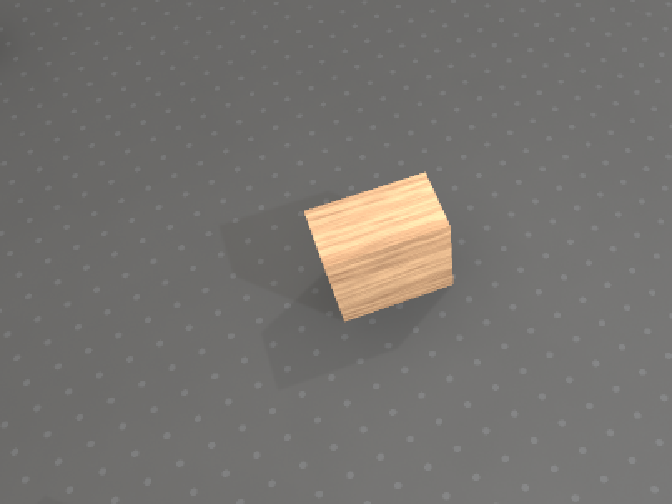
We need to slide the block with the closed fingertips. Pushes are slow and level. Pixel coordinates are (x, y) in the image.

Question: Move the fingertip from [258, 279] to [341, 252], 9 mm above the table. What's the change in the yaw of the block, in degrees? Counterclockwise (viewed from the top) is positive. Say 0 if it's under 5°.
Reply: -27
